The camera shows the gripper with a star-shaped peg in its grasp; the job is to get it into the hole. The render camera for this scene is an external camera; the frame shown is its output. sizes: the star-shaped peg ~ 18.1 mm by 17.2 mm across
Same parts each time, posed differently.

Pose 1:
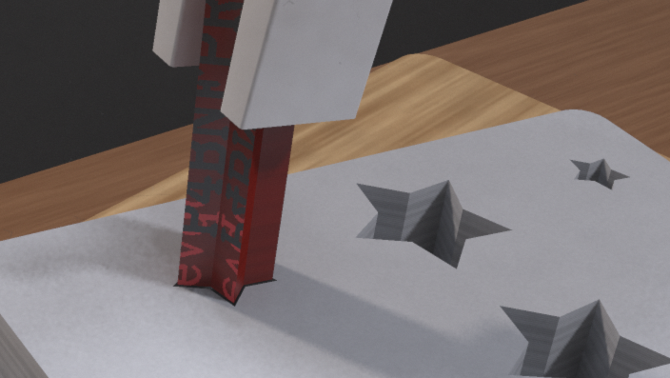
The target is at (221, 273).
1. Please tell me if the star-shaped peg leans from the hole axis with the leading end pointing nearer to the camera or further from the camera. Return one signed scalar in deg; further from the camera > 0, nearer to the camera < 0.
0
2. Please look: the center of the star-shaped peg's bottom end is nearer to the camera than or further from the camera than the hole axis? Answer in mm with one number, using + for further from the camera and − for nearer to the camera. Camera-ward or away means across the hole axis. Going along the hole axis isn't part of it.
0.0
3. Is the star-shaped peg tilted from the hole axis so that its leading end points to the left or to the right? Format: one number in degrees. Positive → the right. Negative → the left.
0
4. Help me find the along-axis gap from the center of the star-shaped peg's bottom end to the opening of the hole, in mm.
0.1 mm

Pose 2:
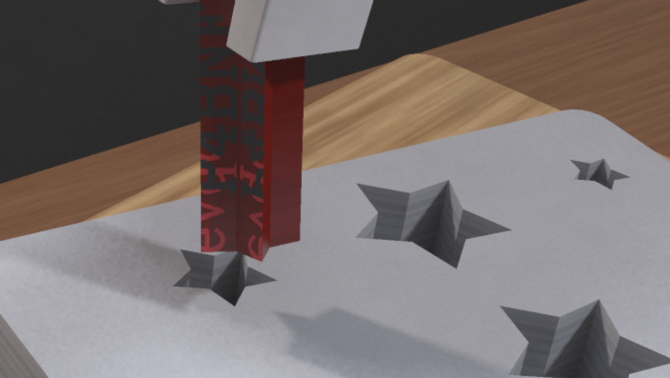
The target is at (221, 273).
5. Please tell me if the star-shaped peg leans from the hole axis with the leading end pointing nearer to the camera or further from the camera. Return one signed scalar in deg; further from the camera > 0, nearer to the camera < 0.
-9
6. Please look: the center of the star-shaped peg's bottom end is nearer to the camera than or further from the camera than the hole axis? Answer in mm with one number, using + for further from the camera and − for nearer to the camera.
-7.6
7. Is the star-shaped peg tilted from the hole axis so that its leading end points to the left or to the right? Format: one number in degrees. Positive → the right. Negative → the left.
6
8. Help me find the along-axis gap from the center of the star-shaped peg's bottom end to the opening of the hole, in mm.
13.1 mm

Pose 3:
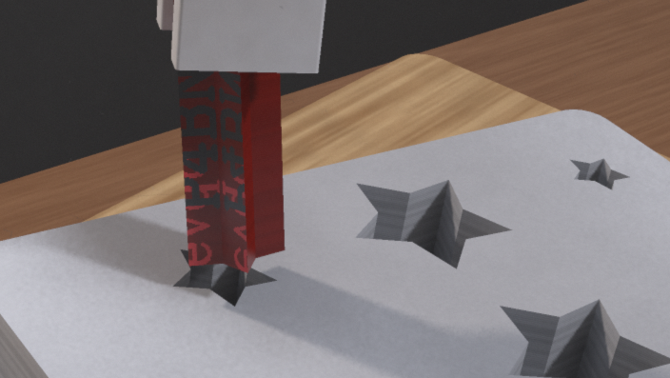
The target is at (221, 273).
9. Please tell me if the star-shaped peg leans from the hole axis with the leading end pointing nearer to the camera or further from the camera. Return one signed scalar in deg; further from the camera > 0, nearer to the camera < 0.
-8
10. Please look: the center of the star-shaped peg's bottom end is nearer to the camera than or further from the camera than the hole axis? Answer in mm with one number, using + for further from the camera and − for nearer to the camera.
-1.2
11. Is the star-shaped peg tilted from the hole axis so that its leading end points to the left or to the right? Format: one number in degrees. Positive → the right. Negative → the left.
9
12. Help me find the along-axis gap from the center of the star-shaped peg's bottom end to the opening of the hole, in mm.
5.9 mm

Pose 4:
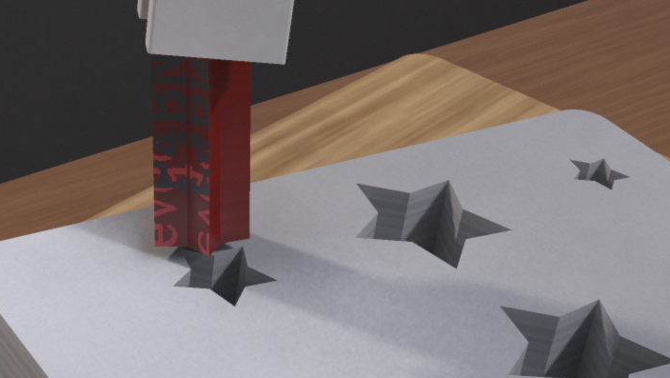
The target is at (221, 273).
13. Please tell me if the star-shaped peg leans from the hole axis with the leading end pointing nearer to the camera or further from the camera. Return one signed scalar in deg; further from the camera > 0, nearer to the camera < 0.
-10
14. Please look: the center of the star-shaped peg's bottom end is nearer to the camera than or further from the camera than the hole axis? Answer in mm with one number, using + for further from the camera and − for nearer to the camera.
8.5
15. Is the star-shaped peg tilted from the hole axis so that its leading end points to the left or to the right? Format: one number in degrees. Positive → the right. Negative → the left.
6
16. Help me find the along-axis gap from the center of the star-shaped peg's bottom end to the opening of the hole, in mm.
2.0 mm

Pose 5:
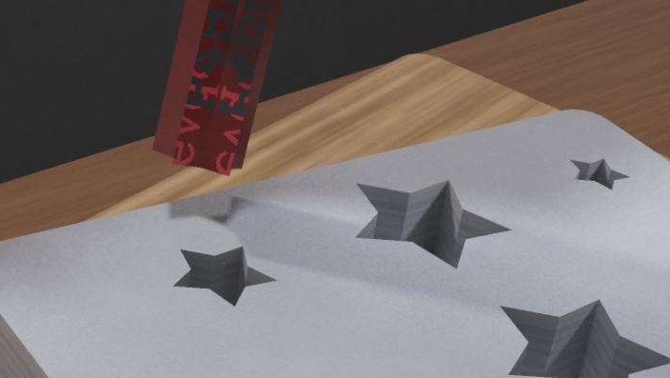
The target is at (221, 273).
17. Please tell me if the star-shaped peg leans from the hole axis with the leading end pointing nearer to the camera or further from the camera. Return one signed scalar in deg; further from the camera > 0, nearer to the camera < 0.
-20
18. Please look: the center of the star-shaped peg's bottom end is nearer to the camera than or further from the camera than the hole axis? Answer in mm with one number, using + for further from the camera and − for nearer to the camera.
22.7
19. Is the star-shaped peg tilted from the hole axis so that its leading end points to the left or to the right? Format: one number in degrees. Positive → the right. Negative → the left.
-7
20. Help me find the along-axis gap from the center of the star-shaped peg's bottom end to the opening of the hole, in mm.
9.8 mm

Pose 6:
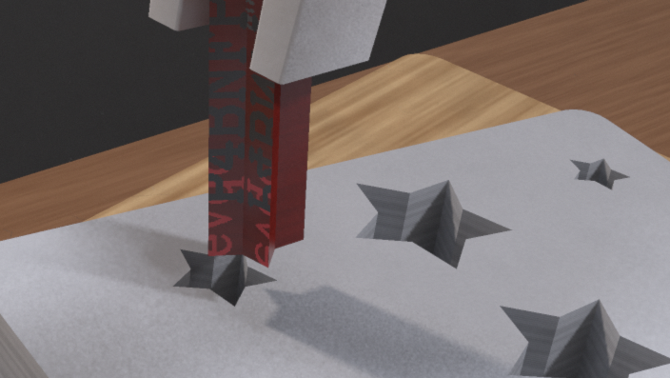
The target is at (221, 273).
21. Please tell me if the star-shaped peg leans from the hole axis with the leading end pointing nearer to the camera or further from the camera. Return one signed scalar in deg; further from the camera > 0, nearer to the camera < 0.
1
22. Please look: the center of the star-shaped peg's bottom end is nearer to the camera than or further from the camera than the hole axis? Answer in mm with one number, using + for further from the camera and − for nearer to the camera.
-2.3
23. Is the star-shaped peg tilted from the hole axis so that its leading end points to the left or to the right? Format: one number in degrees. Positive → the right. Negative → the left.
5
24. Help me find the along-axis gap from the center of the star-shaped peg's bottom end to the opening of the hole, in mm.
9.8 mm

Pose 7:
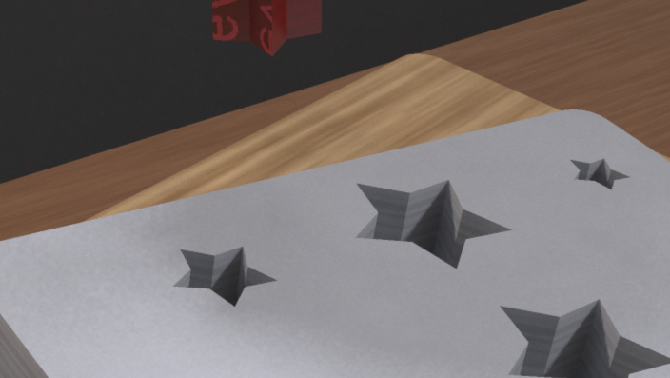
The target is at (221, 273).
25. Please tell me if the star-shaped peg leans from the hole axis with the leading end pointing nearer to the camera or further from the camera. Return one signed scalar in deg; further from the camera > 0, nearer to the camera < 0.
5
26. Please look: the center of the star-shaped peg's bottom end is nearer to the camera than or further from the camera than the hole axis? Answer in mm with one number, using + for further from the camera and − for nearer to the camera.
1.8
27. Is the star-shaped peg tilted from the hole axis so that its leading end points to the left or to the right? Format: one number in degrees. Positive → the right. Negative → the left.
7
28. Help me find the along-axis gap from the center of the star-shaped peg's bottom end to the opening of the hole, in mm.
49.7 mm

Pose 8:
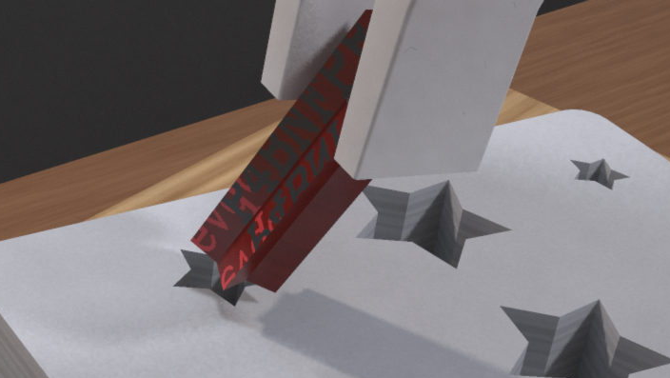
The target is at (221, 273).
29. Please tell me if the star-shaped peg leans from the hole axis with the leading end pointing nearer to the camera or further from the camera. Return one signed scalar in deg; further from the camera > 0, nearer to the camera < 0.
12
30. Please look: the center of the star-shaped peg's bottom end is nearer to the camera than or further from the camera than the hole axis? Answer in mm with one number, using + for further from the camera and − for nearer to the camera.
-4.6
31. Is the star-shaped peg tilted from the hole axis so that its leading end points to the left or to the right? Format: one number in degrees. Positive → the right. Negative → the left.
-23
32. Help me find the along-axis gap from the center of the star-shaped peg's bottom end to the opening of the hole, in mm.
7.2 mm
